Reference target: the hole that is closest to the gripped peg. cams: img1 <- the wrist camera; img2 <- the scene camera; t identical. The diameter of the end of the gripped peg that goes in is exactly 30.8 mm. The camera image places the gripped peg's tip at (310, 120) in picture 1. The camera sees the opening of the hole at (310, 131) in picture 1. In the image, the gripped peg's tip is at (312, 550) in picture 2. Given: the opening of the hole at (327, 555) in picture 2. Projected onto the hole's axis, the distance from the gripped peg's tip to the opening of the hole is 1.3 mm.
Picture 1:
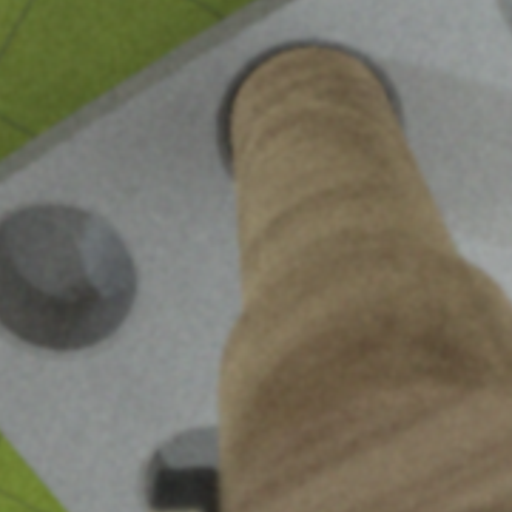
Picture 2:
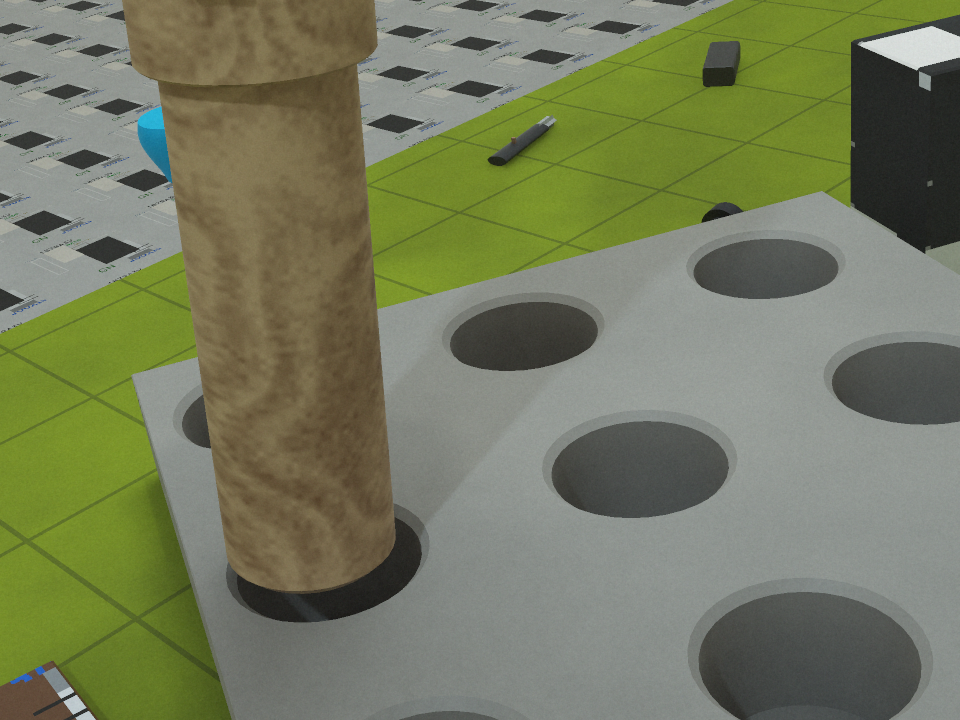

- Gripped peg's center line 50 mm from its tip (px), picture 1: (338, 229)
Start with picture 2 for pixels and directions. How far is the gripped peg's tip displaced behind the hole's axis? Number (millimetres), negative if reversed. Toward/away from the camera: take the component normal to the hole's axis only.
1.0
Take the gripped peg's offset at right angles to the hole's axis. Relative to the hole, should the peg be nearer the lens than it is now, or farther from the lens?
Nearer
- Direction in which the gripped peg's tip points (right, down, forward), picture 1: [-0.07, -0.47, 0.88]
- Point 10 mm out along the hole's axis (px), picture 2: (318, 511)
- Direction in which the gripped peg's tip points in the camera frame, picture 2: [0.04, 0.89, 0.45]
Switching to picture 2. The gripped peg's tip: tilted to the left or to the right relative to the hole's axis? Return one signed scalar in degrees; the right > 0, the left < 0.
-5
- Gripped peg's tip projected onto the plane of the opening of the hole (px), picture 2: (313, 555)
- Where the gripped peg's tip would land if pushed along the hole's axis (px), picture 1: (310, 118)
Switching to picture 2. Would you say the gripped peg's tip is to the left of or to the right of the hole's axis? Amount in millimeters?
Left, 2.5 mm
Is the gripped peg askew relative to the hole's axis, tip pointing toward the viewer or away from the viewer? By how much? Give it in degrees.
Toward, 1 deg
